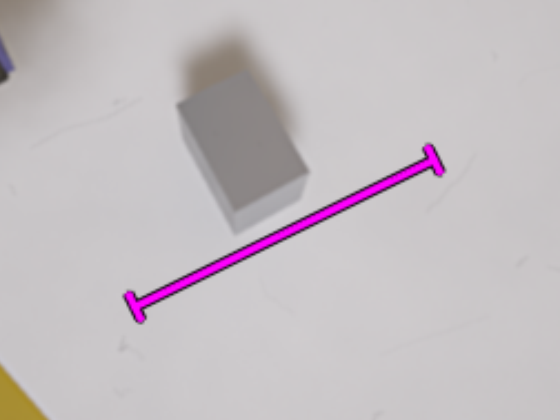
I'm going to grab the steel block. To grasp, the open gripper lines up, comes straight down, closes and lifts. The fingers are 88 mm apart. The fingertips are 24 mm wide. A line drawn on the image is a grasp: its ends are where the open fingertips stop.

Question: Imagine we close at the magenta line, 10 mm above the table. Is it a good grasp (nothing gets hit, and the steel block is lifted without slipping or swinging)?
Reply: Yes.
